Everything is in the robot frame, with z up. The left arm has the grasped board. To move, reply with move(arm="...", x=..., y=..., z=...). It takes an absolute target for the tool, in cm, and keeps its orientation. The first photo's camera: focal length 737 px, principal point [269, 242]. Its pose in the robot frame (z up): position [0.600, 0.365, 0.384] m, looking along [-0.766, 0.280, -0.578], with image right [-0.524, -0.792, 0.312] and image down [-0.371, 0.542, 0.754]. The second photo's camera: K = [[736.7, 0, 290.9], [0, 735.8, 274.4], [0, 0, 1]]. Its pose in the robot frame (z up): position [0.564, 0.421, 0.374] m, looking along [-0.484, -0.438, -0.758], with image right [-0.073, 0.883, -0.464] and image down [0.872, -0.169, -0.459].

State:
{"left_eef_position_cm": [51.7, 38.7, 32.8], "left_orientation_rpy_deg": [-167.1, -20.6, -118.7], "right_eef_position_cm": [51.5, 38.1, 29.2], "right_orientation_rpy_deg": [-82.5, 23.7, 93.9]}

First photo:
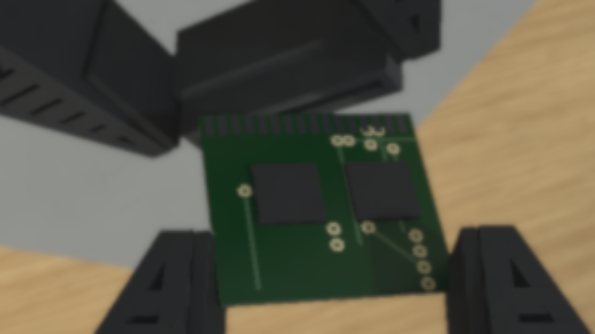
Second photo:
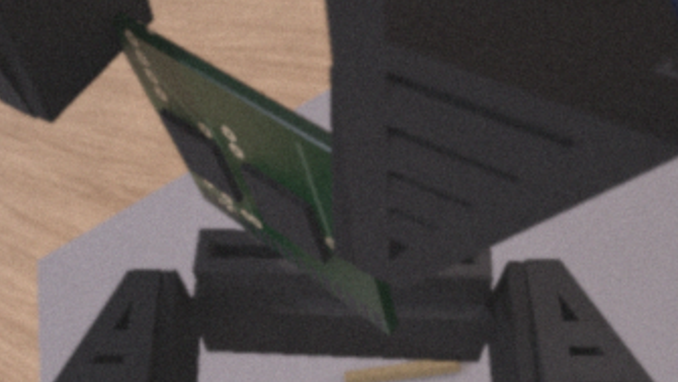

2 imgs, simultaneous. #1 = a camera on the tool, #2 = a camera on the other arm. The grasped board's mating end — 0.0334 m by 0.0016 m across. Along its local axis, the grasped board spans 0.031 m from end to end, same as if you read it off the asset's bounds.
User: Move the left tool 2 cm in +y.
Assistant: move(arm="left", x=51.7, y=40.7, z=32.8)
